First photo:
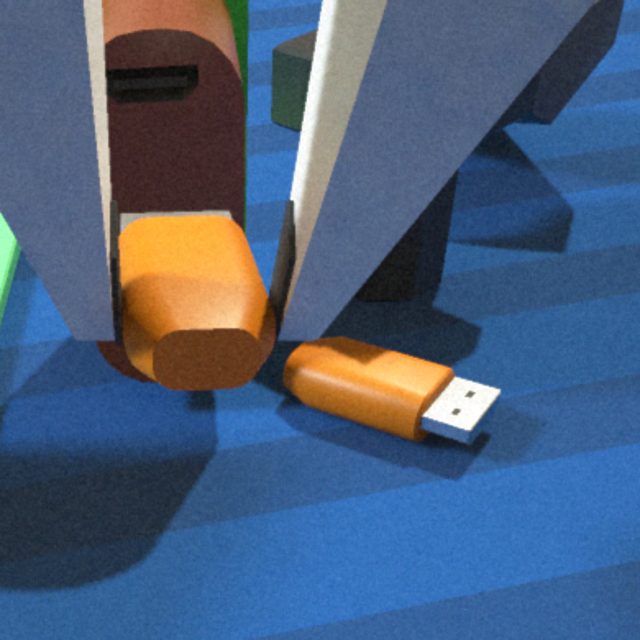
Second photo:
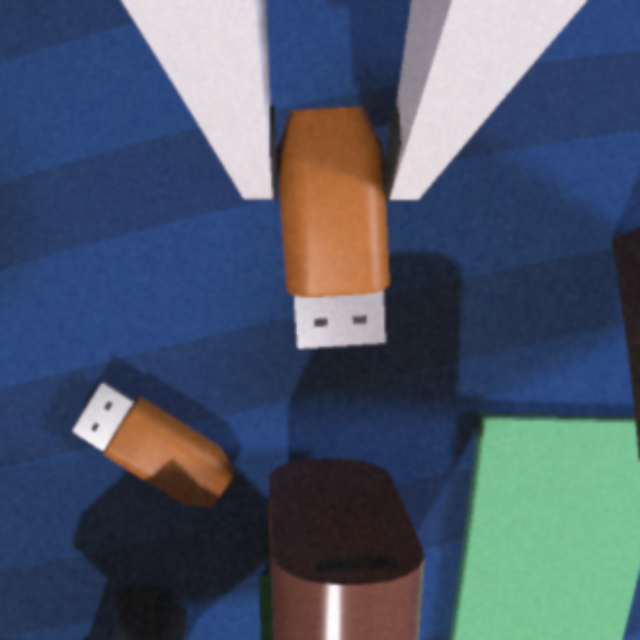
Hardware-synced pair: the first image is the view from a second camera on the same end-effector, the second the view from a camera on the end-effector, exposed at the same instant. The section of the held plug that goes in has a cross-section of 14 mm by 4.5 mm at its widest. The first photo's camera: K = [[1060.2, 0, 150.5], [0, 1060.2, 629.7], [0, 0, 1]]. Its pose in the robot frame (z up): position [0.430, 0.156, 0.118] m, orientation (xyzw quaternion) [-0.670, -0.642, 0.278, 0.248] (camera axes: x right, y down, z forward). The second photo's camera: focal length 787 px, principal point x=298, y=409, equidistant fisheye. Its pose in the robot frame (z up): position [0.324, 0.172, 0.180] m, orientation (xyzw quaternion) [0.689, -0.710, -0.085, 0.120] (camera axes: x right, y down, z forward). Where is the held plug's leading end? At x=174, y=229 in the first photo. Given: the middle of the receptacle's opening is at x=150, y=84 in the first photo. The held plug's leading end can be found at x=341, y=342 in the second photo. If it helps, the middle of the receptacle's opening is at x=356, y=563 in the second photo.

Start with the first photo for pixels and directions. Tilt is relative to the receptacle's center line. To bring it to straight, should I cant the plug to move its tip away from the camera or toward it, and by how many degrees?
Tip toward the camera, 6°

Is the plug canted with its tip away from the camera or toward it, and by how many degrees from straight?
Tip away from the camera, 6°

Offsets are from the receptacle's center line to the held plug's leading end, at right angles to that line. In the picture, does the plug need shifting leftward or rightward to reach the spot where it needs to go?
It needs shifting leftward.

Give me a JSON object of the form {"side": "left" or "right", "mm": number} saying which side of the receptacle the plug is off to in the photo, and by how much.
{"side": "right", "mm": 3}

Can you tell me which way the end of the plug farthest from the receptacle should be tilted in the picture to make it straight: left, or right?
Left

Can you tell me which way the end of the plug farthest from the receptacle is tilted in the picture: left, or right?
Right

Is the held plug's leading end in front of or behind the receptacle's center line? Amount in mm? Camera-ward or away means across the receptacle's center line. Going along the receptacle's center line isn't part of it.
behind, 5 mm

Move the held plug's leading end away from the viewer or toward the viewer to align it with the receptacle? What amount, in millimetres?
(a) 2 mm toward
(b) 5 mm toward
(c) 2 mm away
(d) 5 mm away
b
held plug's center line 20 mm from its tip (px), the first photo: x=189, y=291
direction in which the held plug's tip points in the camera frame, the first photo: [-0.07, -0.65, 0.76]
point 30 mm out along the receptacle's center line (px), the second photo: x=360, y=395
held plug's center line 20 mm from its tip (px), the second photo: x=333, y=220
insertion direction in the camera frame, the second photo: [0.00, 0.96, 0.29]
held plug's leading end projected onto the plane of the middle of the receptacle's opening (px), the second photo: x=338, y=551
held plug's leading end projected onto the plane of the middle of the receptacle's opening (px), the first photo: x=169, y=116

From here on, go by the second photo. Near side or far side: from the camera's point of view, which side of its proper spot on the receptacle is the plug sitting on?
Far side

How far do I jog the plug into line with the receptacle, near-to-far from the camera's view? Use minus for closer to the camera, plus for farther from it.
-4 mm
